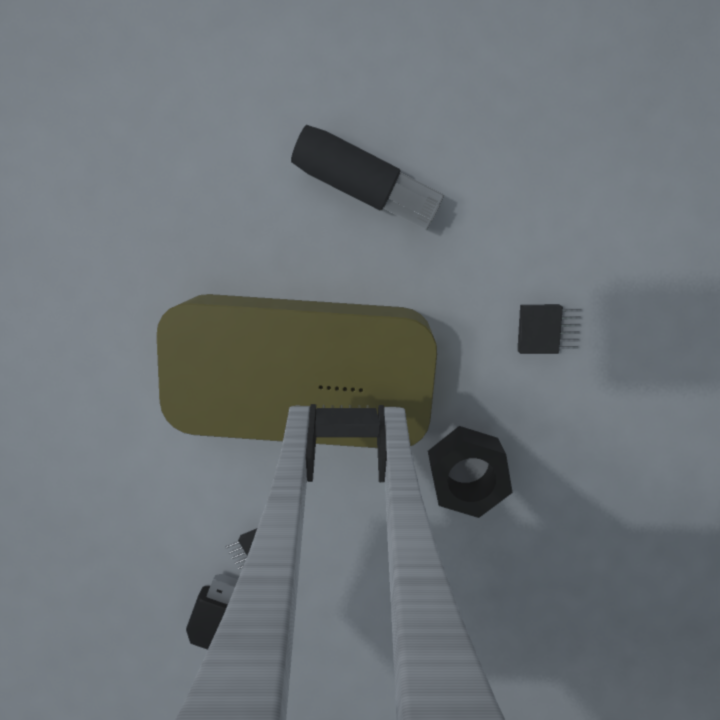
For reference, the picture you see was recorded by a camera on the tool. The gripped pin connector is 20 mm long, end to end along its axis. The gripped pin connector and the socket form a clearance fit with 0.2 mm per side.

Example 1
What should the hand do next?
Tilt the gripped pin connector's back end 5° left and 3° away from the camera, pivoting on its leading end. Twist it 2° clockwise, as seen from its back end. Shift the gripped pin connector 3 mm left and 1 mm away from the camera. Then guide it straight in.
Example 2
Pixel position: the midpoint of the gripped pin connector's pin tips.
[345, 406]
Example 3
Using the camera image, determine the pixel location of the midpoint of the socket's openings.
[340, 389]
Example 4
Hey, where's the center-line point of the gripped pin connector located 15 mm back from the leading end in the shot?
[347, 424]
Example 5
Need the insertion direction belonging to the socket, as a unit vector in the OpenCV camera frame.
[0.03, -0.27, 0.96]
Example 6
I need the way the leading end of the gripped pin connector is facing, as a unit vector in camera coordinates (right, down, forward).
[-0.06, -0.23, 0.97]
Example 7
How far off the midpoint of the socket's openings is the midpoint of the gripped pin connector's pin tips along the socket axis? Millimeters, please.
16 mm
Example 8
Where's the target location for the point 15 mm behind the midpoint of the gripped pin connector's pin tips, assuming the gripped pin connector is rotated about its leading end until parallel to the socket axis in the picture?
[341, 426]
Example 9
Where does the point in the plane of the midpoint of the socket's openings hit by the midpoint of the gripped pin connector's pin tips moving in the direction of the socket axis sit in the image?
[349, 388]
